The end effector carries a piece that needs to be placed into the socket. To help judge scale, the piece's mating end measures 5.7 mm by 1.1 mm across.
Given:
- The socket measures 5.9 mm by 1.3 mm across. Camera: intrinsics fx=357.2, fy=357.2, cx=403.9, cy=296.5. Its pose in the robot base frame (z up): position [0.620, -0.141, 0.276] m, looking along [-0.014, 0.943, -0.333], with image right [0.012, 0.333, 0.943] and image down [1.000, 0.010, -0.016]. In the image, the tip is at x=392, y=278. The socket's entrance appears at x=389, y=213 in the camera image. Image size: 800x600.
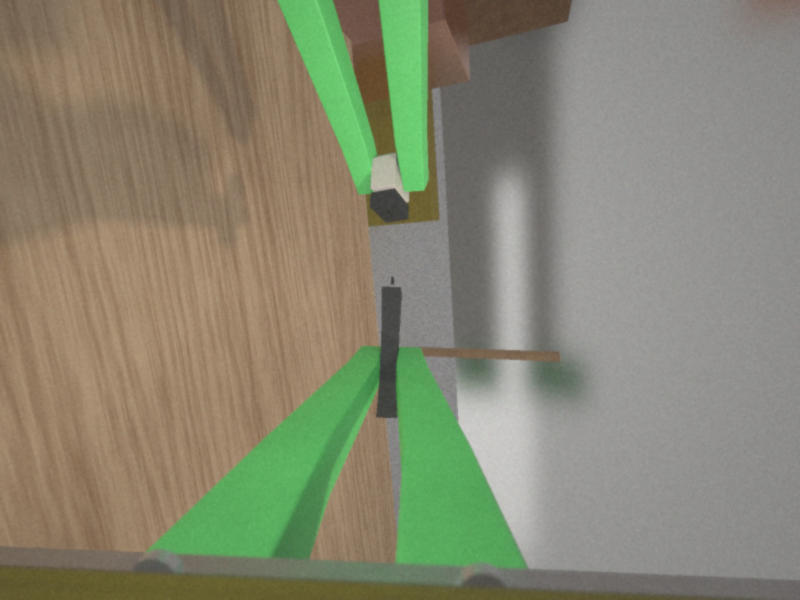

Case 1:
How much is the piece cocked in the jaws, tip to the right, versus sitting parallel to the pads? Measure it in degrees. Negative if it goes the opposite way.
0
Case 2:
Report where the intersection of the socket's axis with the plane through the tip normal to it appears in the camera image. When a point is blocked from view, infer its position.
x=387, y=274
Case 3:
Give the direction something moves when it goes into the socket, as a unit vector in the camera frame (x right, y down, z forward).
[0.03, -0.97, 0.22]
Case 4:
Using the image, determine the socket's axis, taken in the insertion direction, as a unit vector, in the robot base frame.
[-0.98, 0.21, -0.03]
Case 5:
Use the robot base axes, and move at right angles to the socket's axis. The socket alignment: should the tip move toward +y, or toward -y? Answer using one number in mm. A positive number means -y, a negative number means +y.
4.9
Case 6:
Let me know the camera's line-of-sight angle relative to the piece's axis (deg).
74
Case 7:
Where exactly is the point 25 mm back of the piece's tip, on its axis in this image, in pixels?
x=390, y=339
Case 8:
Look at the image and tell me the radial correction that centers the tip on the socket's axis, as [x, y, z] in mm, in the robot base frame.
[-1.0, -4.9, -0.3]
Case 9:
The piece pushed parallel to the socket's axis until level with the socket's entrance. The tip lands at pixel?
x=394, y=218
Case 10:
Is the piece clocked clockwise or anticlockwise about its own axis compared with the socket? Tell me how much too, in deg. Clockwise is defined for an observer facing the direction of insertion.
Unclear from this view: somewhere between 48° clockwise and 14° clockwise. A closer look or another angle would help.
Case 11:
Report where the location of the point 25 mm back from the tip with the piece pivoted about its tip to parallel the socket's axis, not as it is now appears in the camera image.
x=390, y=339
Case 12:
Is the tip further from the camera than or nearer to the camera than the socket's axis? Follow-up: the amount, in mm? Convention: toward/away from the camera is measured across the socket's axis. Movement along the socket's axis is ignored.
4.6 mm further
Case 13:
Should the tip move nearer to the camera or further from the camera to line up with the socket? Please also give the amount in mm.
4.6 mm nearer
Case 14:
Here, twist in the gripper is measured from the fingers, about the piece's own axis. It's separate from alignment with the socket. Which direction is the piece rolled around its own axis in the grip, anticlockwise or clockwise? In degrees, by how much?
Hard to tell from this view: somewhere between 6° clockwise and 28° anticlockwise. I'd look again from closer, or from another side.
